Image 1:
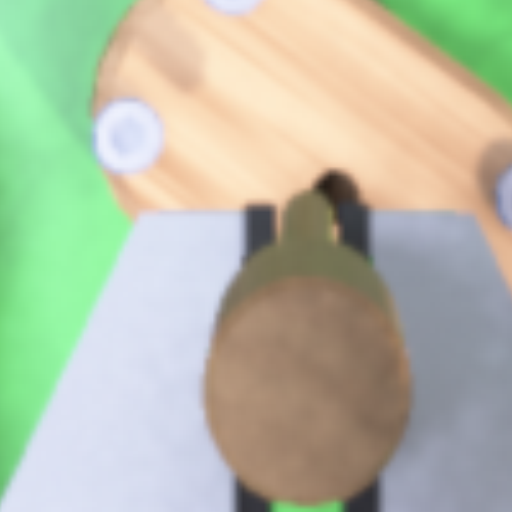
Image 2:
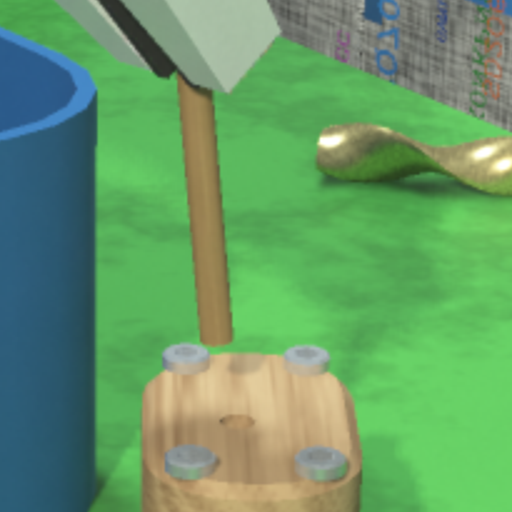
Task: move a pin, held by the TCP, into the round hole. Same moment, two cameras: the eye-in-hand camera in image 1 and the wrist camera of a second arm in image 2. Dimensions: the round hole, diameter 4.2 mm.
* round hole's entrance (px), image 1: (335,197)
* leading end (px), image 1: (307,217)
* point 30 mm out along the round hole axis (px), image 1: (378,221)
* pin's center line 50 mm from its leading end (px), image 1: (307,327)
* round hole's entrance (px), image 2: (237,421)
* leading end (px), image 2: (217,340)
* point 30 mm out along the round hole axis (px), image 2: (243,183)
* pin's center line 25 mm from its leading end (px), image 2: (199,137)
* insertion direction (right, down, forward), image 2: [-0.05, 0.90, 0.44]
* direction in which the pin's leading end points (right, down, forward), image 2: [0.05, 0.91, 0.41]
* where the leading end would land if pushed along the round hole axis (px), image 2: (215,414)
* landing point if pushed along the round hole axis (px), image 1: (296,209)

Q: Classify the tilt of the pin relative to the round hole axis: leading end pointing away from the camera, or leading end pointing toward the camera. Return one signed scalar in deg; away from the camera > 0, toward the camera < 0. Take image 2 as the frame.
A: -2

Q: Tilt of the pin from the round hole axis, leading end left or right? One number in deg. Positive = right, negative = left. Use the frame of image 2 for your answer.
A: 6

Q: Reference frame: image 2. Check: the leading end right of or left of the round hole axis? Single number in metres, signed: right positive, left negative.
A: -0.003

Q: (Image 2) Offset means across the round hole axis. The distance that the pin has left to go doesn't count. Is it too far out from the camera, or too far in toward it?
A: Too far out from the camera, 2 mm.

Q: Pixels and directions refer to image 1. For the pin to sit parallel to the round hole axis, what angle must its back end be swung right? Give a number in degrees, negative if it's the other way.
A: 5
